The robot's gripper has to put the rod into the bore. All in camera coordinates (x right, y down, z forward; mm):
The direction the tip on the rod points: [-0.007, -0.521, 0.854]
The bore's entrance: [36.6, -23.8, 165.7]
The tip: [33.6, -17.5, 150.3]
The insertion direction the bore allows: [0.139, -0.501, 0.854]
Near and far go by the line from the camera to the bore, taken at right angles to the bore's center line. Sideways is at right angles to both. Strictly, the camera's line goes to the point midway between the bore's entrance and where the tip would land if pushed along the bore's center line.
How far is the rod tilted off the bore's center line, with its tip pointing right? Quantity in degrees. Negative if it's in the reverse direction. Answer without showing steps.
-8.0
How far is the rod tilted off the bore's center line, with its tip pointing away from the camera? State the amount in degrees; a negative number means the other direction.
-2.9
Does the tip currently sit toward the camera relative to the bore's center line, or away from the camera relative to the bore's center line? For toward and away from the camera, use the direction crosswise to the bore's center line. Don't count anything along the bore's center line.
toward
